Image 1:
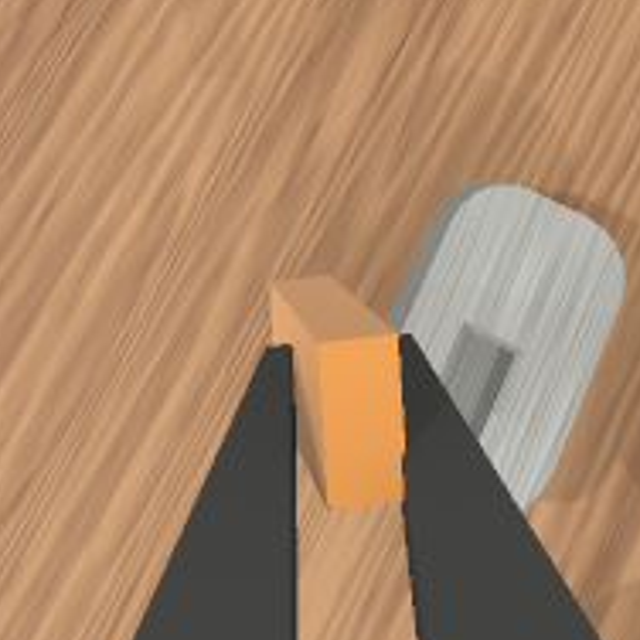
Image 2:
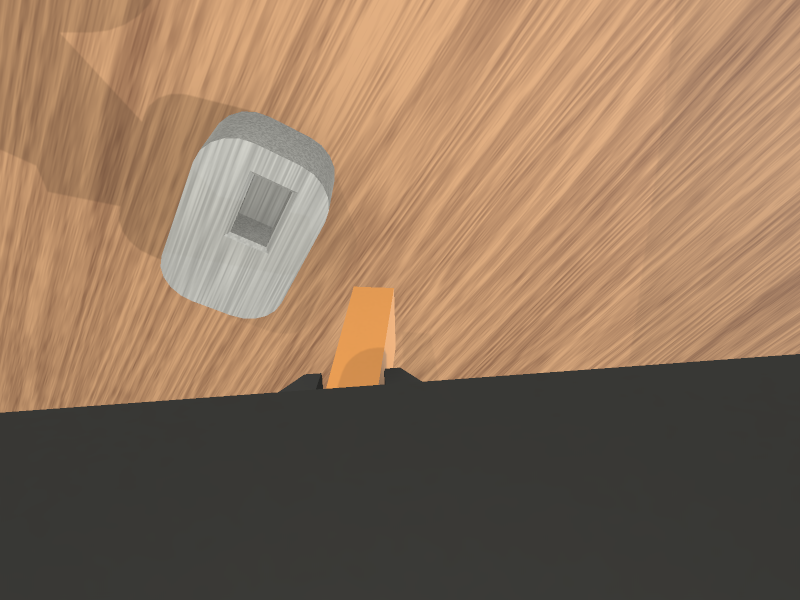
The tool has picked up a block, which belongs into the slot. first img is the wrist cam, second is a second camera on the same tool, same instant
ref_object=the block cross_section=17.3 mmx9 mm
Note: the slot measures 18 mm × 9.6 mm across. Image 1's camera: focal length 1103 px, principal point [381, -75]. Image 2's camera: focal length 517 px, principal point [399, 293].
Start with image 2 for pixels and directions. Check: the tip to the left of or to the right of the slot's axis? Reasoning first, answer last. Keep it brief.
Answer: Tip at [375, 318], slot at [259, 214]
Gap along the axis ≈ 22.3 mm
Pushed straight in, it lands at [377, 262]
Its miss has a component of 124.6 px to the right
Scale that way ≈ 3.98 px/mm
Offset = 124.6 / 3.98 = 31.3 mm
Answer: right
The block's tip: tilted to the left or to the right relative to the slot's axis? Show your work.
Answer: Tip at [375, 318]
20 mm back along its center line: [363, 380]
If it were straight, that would be at [373, 383]
The difference has a component of 10.5 px to the left
At about 4.97 px/mm, that's 10.5 / 4.97 = 2.1 mm
Its tail end leans asin(2.1 / 20) = 6° that way, so its tip points to the right
Answer: right
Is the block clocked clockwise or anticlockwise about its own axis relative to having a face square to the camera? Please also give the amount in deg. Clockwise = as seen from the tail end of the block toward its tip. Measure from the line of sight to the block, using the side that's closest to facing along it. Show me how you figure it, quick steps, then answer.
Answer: Across its tip, its midline runs from [356, 317] to [394, 318]
Square to the camera, that would run from [356, 314] to [394, 321]
So it's rolled about 11° anticlockwise
Answer: anticlockwise, 11°
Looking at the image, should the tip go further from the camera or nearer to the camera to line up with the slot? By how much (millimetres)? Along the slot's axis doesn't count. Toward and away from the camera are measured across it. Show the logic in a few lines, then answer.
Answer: Image 2: tip at [375, 318], slot at [259, 214]
Image 1: tip at [303, 339], slot at [470, 393]
Let g be the gap along the axis, d the offset away from image 2's camera, and s the offset to the right in image 2
s ≈ 31.3 mm
In image 2 it looks 11.9 mm out along the axis: 0.54 g + 0.82 d - 0.18 s = 11.9
In image 1 it looks -22.2 mm out along the axis: 0.28 g - 0.55 d - 0.79 s = -22.2
Solving: g = 22.2 mm, d = 6.7 mm
Answer: nearer, 6.7 mm
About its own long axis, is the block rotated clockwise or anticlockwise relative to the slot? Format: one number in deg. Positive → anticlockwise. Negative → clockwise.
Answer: 30
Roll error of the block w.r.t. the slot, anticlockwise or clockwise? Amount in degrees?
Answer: anticlockwise, 30°
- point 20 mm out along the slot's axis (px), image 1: [496, 422]
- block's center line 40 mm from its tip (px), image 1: [356, 411]
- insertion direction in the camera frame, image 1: [-0.12, 0.20, 0.97]
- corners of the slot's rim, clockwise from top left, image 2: [253, 176], [291, 194], [265, 249], [229, 234]
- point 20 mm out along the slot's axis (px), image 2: [241, 261]
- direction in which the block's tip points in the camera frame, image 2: [0.08, -0.59, 0.81]
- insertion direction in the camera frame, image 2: [-0.01, -0.62, 0.78]
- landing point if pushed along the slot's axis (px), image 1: [296, 316]
